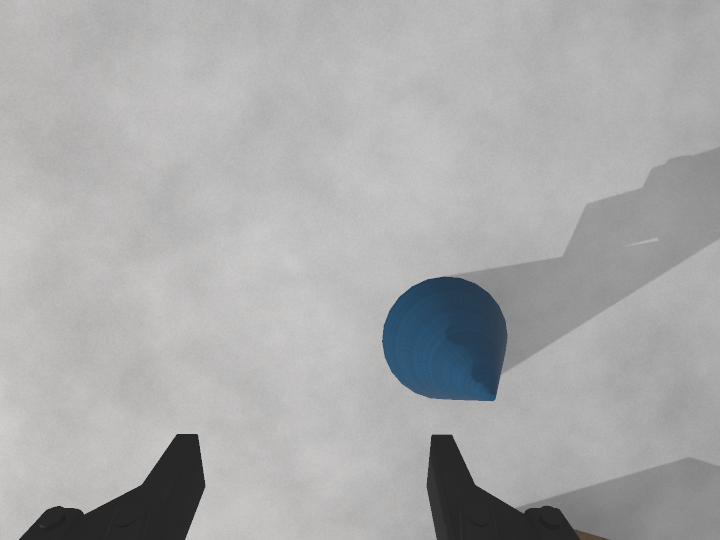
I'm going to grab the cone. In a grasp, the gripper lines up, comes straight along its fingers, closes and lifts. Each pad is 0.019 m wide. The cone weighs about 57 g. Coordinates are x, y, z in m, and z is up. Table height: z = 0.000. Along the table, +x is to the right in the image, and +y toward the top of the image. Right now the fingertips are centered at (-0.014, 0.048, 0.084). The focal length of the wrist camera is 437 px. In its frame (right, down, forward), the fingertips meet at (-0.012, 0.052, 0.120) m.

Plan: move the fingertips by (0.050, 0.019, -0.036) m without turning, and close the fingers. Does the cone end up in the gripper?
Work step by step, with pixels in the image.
Open fingertips: (377, 351) and (552, 352)
Their height above the table: 0.048 m
Way in: clear.
The fingers overlap it by 0.022 m from their tips.
Width at the pads: 0.020 m
Once gripped, the pads press on it about 25° from head-on.
Weight: about 57 g
Center of mass: (453, 350)
The pads can hold that.
Answer: Yes
